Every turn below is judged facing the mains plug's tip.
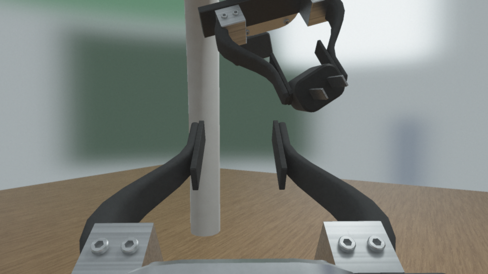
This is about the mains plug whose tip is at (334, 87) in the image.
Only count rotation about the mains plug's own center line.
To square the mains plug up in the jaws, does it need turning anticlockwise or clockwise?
Clockwise
